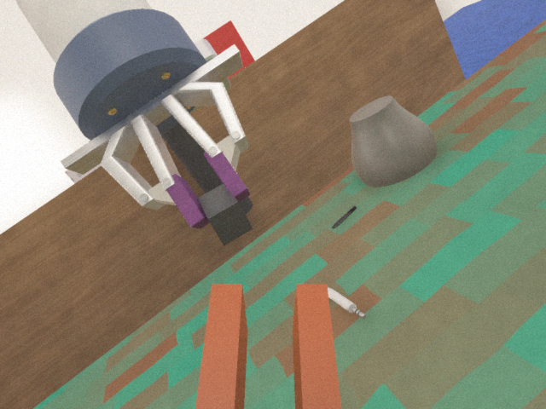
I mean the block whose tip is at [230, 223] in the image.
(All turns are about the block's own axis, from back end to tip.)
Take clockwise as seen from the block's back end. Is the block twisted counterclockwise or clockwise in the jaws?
Counterclockwise
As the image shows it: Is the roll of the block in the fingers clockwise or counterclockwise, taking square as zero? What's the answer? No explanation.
Clockwise
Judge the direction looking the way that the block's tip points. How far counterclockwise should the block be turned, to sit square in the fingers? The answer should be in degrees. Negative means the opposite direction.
-6
